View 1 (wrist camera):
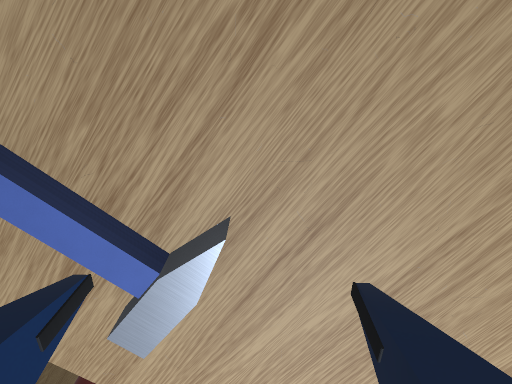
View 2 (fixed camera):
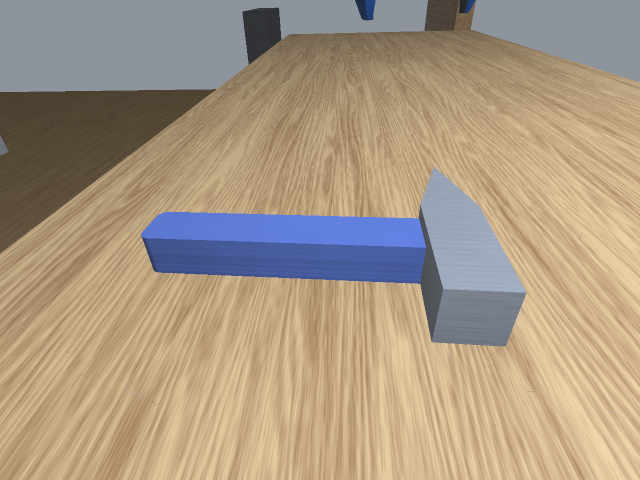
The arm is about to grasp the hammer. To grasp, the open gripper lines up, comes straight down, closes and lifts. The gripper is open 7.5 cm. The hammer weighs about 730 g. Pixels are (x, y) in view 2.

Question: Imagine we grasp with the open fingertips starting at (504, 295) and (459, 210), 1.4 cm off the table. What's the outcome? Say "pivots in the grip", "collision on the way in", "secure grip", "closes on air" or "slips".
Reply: collision on the way in
